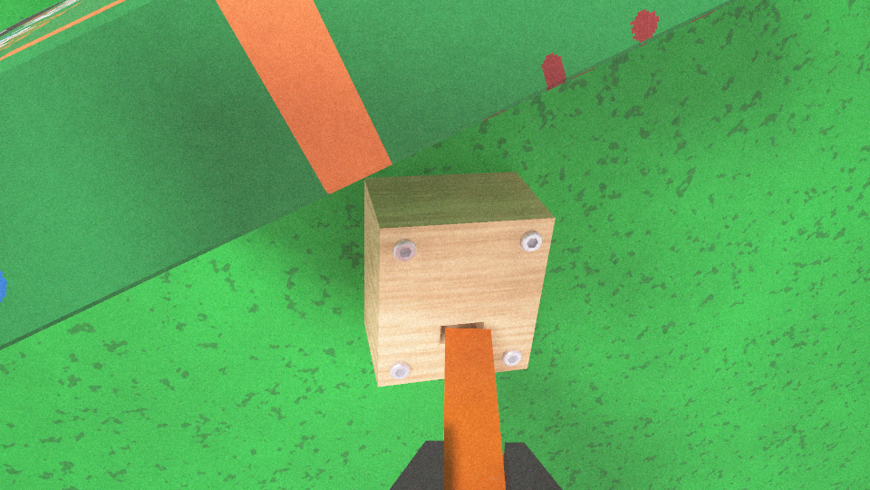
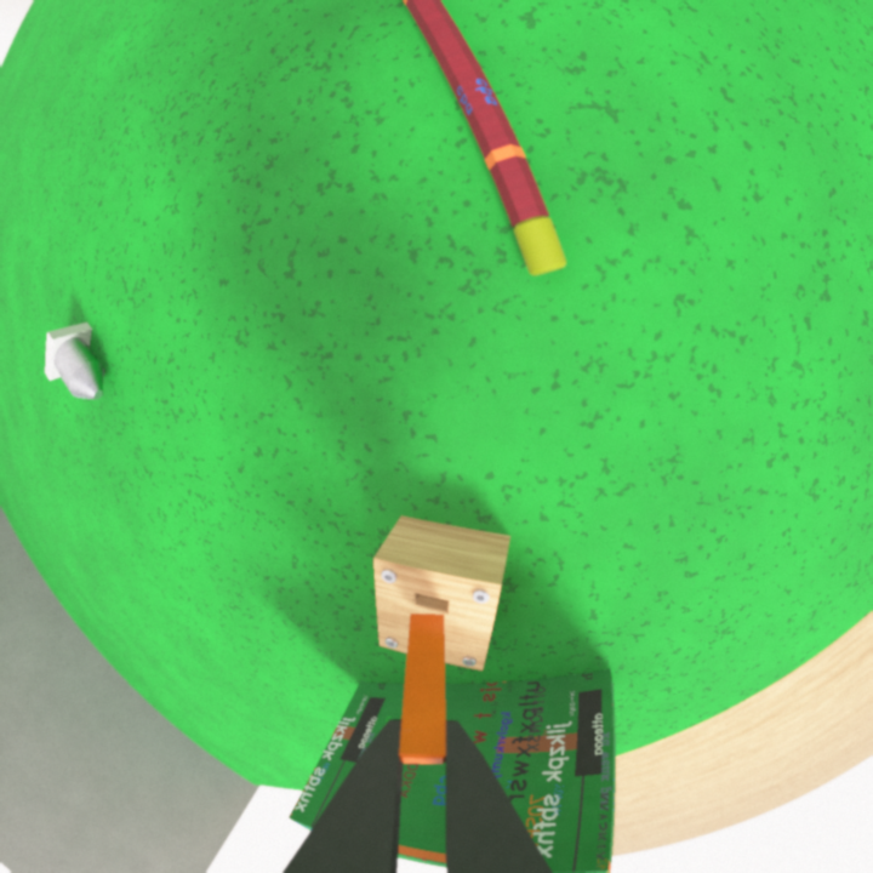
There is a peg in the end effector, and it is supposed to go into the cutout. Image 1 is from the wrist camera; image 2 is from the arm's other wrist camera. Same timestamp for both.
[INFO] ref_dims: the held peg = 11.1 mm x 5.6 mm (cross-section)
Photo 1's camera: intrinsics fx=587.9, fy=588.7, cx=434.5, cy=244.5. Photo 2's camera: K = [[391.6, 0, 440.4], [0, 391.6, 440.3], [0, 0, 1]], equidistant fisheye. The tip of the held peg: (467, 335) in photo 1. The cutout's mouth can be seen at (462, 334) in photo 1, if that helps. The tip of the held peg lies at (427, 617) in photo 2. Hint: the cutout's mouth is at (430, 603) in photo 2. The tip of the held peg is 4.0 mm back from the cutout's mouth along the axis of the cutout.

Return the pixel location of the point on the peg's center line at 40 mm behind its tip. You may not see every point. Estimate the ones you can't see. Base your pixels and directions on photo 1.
(472, 473)
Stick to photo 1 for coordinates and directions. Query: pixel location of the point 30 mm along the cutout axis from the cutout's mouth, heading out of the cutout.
(500, 424)
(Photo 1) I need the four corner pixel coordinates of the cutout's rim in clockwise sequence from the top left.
(441, 327), (484, 323), (482, 340), (440, 345)
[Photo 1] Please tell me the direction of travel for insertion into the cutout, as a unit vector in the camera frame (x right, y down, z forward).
[-0.23, -0.51, 0.83]
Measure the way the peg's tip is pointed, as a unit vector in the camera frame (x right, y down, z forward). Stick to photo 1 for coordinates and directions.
[0.02, -0.51, 0.86]
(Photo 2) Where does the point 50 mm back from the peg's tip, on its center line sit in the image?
(422, 756)
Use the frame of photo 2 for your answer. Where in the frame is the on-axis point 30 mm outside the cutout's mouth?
(401, 673)
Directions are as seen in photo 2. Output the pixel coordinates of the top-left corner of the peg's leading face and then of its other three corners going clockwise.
(413, 613), (442, 613), (442, 621), (413, 621)
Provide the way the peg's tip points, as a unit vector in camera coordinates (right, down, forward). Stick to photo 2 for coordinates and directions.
[0.00, -0.38, 0.93]
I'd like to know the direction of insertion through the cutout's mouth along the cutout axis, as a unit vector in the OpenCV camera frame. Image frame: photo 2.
[0.25, -0.36, 0.90]
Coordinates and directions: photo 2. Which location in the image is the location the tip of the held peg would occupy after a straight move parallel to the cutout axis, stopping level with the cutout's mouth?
(430, 609)
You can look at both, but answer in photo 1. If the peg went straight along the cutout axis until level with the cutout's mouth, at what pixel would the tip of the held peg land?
(463, 325)
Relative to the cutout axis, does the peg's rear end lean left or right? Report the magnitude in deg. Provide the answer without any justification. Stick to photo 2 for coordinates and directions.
right, 14°
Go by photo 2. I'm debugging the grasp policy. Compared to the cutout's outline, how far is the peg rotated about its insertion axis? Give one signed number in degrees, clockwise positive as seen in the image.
-3°
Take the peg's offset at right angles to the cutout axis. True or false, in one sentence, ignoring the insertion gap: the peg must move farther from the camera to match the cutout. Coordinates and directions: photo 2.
False, it must not move farther from the camera.
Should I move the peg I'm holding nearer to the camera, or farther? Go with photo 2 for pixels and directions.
I should move it nearer.
